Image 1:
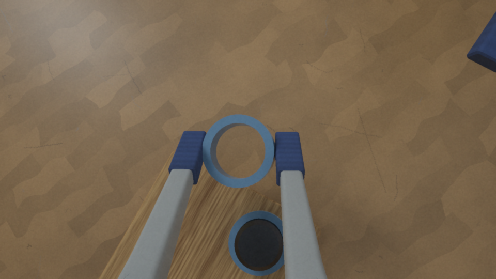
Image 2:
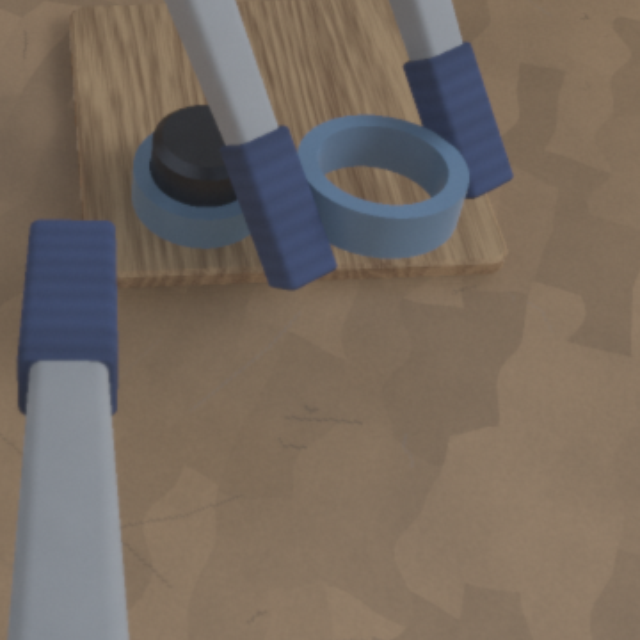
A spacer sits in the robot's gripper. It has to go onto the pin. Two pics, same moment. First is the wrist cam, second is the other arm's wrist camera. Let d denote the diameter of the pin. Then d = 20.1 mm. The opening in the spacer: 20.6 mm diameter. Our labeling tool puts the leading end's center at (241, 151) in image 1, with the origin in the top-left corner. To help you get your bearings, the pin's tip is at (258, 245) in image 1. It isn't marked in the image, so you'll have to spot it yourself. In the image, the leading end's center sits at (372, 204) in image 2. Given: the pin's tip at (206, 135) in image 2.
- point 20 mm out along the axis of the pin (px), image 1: (256, 253)
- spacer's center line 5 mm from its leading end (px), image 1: (239, 151)
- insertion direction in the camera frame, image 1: [0.06, 0.19, 0.98]
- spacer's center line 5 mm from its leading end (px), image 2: (378, 181)
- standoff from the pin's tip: 0.012 m
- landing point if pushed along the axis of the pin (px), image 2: (359, 251)
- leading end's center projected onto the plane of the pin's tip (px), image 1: (244, 155)

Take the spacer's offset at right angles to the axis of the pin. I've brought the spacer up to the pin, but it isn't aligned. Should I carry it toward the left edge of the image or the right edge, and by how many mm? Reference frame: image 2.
The left edge, 30 mm

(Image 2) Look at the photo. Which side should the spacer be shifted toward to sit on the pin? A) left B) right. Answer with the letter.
A

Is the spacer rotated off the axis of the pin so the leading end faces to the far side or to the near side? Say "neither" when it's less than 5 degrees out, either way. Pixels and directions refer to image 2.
near side

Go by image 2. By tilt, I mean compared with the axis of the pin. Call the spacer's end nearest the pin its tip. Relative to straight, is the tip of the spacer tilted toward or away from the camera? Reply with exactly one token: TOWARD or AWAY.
TOWARD

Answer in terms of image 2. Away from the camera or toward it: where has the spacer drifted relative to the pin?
Toward it

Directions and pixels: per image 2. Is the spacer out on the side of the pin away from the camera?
No
